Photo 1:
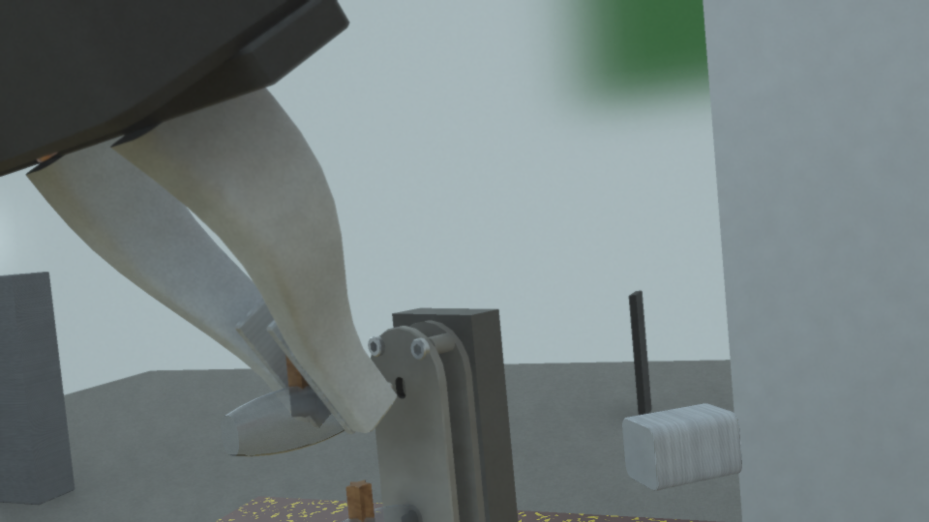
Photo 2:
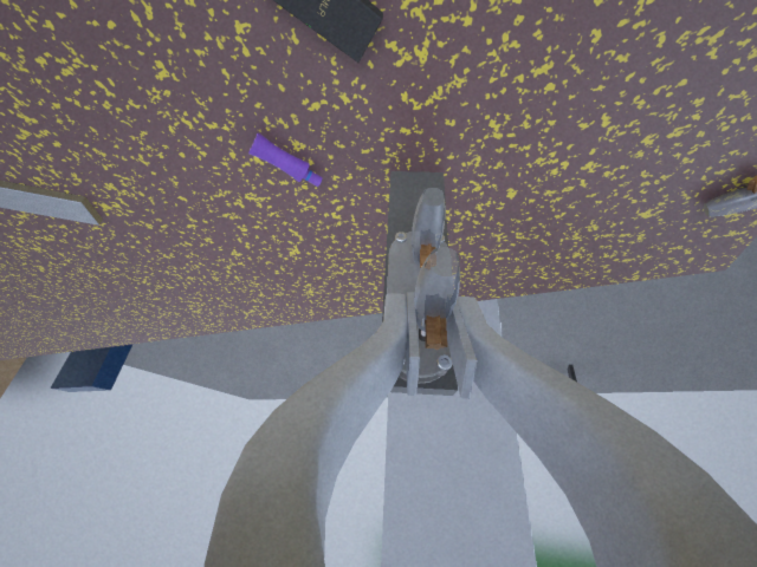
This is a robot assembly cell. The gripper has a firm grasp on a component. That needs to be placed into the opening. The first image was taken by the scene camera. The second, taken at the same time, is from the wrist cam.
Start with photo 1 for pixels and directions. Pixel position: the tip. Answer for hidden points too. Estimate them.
(389, 391)

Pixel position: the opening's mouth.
(400, 387)

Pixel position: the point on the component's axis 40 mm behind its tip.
(260, 427)

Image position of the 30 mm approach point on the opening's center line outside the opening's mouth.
(310, 414)

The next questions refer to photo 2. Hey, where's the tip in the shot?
(424, 330)

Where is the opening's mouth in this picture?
(423, 334)

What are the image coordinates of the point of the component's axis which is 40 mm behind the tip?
(440, 277)

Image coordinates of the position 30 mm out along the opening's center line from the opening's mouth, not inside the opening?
(433, 299)

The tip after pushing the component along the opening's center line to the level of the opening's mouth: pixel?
(423, 334)

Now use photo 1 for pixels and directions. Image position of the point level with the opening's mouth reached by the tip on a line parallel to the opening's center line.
(400, 387)

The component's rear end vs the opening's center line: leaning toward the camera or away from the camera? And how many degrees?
0 deg

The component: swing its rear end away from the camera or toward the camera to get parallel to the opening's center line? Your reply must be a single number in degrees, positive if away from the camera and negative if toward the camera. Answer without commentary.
0

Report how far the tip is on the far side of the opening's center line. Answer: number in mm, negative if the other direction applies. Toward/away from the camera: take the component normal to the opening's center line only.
0
